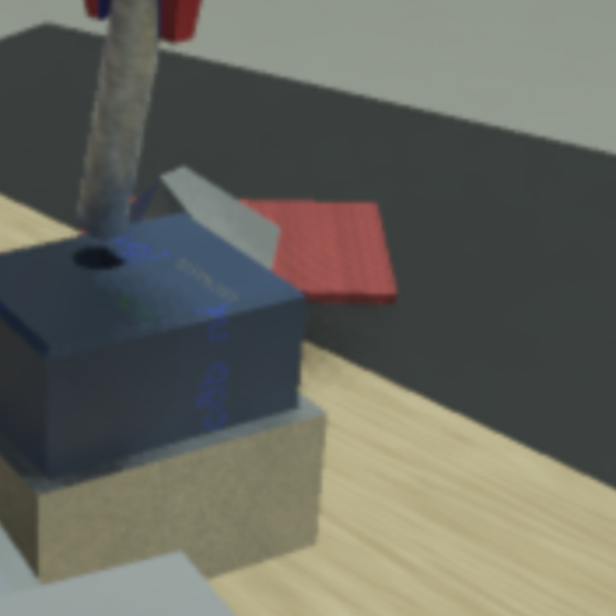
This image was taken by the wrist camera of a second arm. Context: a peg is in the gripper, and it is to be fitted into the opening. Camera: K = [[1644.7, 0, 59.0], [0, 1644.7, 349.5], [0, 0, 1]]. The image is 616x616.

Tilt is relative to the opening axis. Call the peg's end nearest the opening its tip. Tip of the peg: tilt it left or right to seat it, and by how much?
Right by 7.5°
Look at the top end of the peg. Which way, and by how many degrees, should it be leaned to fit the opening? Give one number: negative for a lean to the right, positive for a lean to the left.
+7.5°
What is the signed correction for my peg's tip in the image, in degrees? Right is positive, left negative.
7.5°
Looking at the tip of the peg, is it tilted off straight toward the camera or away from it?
Away
